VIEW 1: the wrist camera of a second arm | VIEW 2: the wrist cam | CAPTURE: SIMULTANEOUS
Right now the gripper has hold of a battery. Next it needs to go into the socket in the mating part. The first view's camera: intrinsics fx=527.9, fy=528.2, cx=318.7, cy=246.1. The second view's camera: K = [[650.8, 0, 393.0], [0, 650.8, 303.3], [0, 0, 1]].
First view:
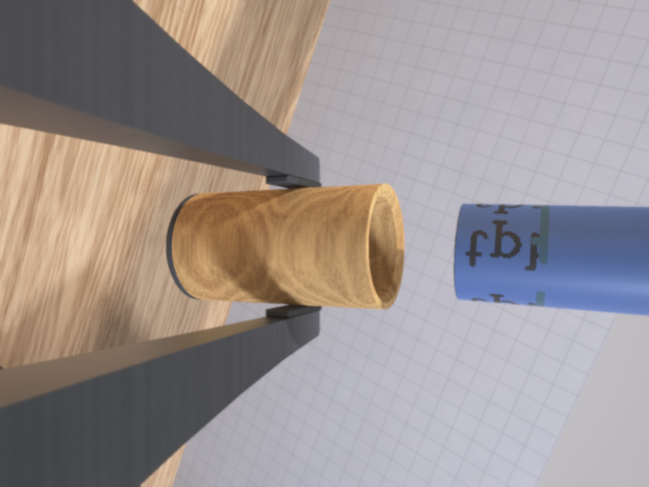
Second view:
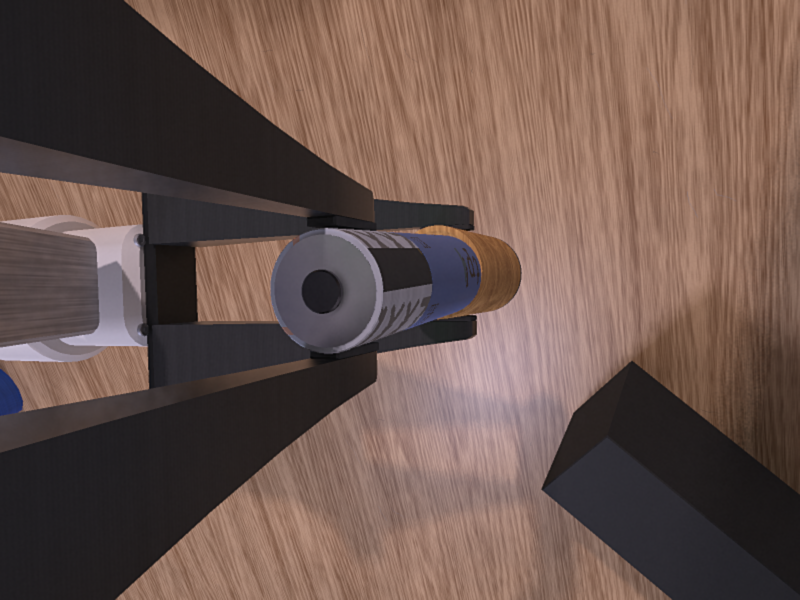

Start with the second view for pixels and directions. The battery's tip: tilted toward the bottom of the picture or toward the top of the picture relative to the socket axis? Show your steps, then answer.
Tip at (443, 274)
50 mm back along its center line: (370, 284)
If it were straight, that would be at (357, 272)
The difference has a component of 11.7 px toward the bottom of the picture
At about 5.12 px/mm, that's 11.7 / 5.12 = 2.3 mm
Its back end leans asin(2.3 / 50) = 3° that way, so its tip points toward the top of the picture
Answer: up

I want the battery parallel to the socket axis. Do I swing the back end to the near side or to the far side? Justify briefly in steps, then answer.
If it were straight, the battery would be seen about 20° from end-on
It's seen about 17° from end-on
Its back end leans 20 - 17 = 3° to the near side, so its tip points to the far side
Answer: far side

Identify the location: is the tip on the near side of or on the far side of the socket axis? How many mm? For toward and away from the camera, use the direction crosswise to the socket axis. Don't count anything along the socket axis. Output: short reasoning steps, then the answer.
The second view: tip at (443, 274), socket at (436, 272)
The first view: tip at (459, 251), socket at (387, 246)
Let g be the gap along the axis, d the offset away from the second view's camera, and s the offset downward in the second view
s ≈ 0.6 mm
In the second view it looks -1.7 mm out along the axis: 0.34 g + 0.94 d = -1.7
In the first view it looks 15.7 mm out along the axis: 0.95 g - 0.3 d - 0.02 s = 15.7
Solving: g = 14.3 mm, d = -7.0 mm
Answer: 7.0 mm to the near side

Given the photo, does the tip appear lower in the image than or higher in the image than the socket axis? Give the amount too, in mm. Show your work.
Tip at (443, 274), socket at (436, 272)
Gap along the axis ≈ 14.3 mm
Pushed straight in, it lands at (459, 275)
Its miss has a component of 2.2 px toward the bottom of the picture
Scale that way ≈ 3.47 px/mm
Offset = 2.2 / 3.47 = 0.6 mm
Answer: 0.6 mm lower
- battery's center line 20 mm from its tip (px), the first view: (560, 256)
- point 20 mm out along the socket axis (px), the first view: (482, 246)
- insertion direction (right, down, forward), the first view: [-0.91, 0.00, 0.42]
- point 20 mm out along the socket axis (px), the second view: (410, 271)
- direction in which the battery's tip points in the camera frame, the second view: [0.35, -0.08, 0.93]
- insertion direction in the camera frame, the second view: [0.40, -0.03, 0.91]
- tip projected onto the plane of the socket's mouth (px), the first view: (396, 251)

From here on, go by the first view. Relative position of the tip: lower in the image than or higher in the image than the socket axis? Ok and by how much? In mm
1.1 mm lower

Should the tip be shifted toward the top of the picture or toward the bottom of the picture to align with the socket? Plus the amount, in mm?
1.1 mm up

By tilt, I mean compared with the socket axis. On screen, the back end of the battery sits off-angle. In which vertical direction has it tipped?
Down

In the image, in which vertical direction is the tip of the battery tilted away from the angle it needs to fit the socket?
Up
